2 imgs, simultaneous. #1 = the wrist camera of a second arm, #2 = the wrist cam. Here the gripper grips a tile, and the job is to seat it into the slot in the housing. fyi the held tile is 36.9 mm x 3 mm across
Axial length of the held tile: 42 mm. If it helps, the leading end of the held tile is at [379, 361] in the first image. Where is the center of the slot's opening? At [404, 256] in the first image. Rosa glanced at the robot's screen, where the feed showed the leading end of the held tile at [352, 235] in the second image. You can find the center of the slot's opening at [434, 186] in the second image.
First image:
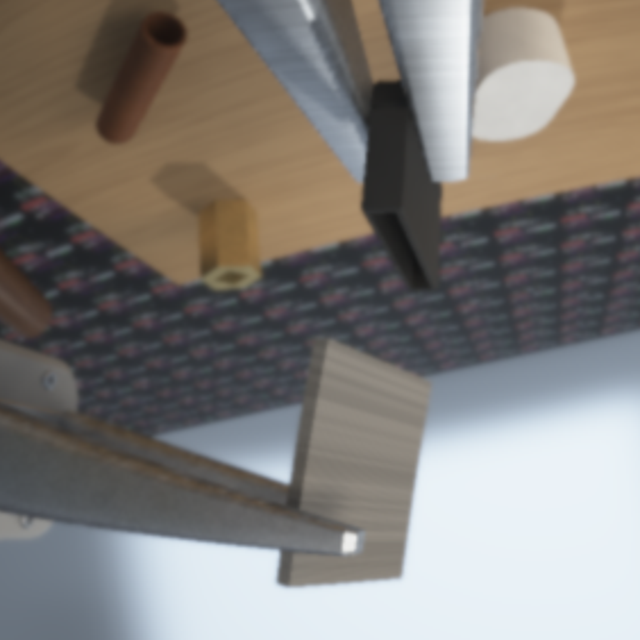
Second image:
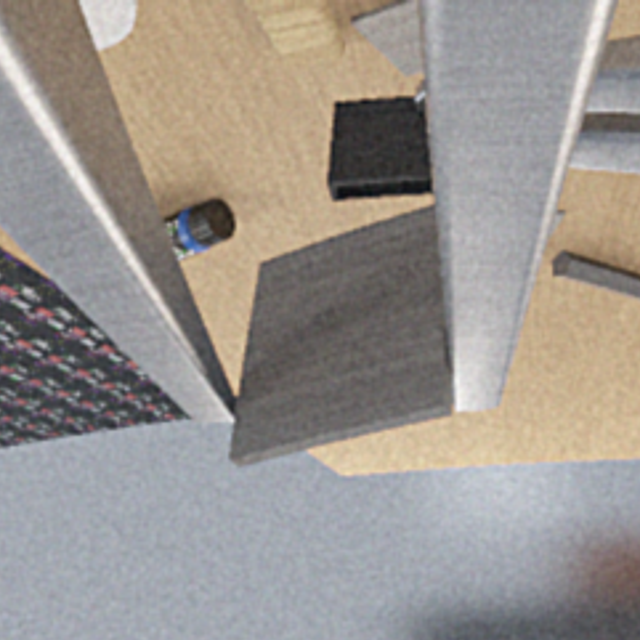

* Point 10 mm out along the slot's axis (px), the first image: [402, 311]
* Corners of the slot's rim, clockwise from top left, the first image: [369, 213], [395, 212], [431, 288], [411, 289]
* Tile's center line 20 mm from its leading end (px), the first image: [362, 466]
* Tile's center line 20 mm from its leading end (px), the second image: [343, 322]
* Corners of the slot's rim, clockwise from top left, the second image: [333, 186], [536, 176], [535, 189], [336, 199]
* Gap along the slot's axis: 15.9 mm
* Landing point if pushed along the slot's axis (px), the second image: [356, 168]
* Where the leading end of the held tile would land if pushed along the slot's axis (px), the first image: [383, 281]
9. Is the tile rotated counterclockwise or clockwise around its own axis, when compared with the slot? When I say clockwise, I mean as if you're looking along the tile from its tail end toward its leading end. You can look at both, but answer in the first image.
Counterclockwise
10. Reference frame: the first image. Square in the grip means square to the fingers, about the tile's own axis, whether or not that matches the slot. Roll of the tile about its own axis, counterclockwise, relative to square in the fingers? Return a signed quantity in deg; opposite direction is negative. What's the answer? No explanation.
20
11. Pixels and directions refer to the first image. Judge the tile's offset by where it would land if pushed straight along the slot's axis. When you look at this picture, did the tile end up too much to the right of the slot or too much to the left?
left
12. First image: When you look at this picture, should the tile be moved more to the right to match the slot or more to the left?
right
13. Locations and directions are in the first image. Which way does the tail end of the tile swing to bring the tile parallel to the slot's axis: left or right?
Right
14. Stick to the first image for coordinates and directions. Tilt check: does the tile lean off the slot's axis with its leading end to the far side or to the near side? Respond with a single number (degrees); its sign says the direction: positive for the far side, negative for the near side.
-3
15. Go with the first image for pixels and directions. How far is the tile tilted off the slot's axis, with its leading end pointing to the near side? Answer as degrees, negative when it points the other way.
3
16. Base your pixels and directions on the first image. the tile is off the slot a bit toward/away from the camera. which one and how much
away, 15.0 mm
